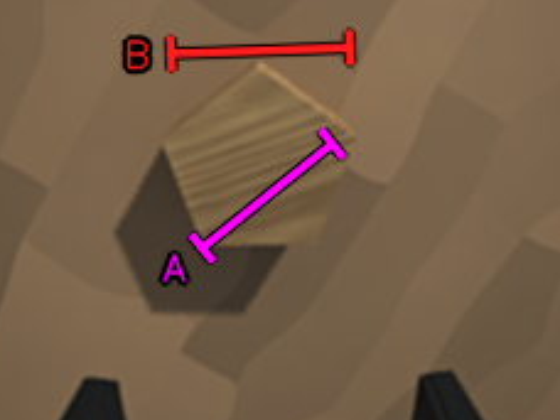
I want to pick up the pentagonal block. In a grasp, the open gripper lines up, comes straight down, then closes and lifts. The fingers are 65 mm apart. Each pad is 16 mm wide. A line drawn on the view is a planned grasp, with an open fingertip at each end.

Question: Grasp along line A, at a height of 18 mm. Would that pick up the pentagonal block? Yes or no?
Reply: No
